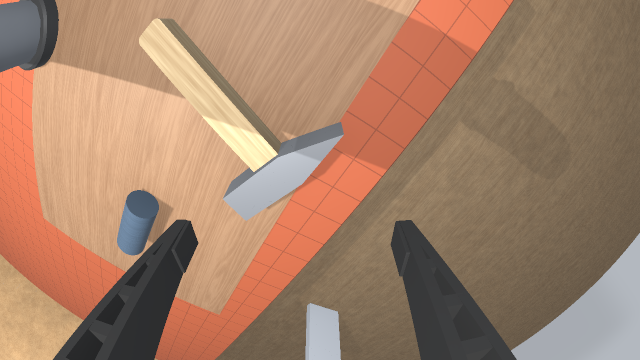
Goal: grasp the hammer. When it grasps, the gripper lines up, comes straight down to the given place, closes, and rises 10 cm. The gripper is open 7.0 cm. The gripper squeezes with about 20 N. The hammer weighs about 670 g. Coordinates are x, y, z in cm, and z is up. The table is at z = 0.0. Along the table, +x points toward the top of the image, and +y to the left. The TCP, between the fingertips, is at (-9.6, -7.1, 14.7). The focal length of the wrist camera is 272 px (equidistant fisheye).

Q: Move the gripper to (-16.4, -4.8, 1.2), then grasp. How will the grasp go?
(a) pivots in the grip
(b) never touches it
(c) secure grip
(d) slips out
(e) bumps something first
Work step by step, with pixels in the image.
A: Open fingertips: (244, 189) and (321, 188)
Their height above the table: 1.2 cm
Way in: a finger hits the hammer at (240, 204).
Answer: e

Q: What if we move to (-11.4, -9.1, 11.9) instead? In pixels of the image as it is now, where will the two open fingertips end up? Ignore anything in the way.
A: (264, 222) and (414, 220)
